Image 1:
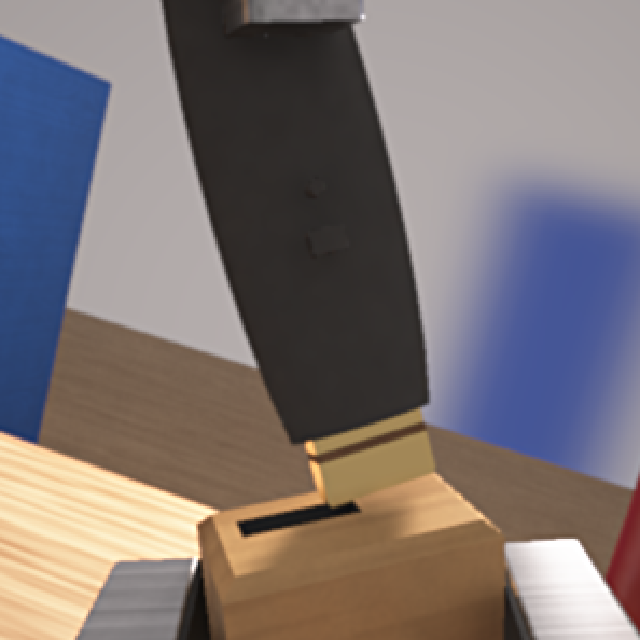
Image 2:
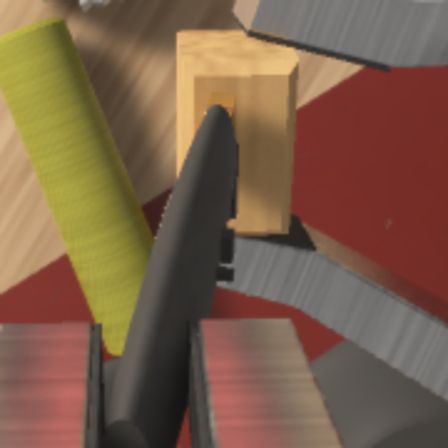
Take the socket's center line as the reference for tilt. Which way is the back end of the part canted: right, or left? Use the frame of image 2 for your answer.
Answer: It's canted left.
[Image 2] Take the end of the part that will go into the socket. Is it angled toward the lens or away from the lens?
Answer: Toward the lens
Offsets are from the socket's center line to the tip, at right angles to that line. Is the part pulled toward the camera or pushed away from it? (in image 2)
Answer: pulled
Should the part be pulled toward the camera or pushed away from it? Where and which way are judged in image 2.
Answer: pushed
